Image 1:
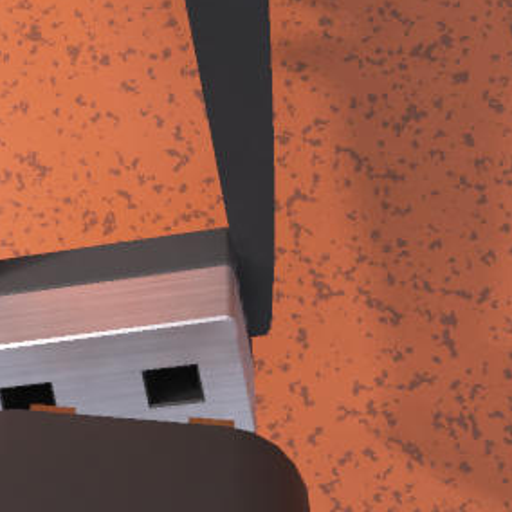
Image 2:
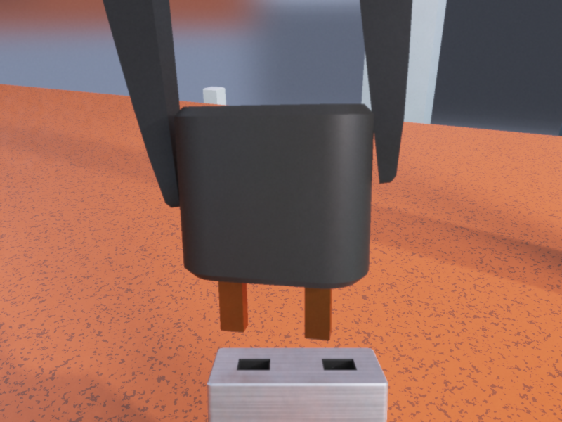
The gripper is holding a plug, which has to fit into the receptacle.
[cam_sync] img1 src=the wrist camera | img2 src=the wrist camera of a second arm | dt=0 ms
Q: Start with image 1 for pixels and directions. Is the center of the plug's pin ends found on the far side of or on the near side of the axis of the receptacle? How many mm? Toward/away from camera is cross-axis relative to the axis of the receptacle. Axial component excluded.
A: 1.7 mm to the near side
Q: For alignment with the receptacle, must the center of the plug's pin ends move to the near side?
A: No
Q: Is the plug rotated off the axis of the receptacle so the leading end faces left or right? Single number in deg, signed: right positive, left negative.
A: 0.8
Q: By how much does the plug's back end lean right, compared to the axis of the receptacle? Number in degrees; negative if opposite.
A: -0.8
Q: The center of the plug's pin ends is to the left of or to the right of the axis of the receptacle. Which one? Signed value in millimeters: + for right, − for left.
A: 5.1
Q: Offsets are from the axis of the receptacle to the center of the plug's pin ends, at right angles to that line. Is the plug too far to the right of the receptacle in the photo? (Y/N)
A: Y
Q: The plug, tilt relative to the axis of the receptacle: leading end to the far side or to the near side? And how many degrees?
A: 4.4° to the far side
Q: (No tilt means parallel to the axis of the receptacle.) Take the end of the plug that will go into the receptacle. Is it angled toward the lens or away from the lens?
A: Away from the lens
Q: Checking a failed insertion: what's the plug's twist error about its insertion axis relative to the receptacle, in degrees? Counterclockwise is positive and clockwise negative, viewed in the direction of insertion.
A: -12.0°
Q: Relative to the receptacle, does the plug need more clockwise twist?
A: No.
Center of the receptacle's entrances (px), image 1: (100, 395)
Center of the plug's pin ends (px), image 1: (131, 424)
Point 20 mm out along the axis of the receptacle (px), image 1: (84, 477)
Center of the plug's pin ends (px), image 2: (275, 333)
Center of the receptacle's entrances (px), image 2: (296, 364)
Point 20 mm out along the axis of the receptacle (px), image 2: (296, 289)
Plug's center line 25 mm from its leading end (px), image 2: (273, 239)
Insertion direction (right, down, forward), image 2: [0.00, 0.99, 0.14]
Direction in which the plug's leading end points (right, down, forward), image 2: [0.01, 0.98, 0.22]
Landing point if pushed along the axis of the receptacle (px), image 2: (275, 363)
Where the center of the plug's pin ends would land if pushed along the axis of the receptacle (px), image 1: (136, 391)
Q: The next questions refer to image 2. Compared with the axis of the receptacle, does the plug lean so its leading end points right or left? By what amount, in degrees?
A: 0.7° right
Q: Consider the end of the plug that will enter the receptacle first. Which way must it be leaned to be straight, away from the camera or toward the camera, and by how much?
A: Toward the camera, 4.4°
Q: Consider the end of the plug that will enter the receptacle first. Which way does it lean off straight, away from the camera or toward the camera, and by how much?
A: Away from the camera, 4.4°
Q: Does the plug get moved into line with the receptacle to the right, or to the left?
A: right
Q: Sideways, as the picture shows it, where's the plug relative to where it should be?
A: Too far left
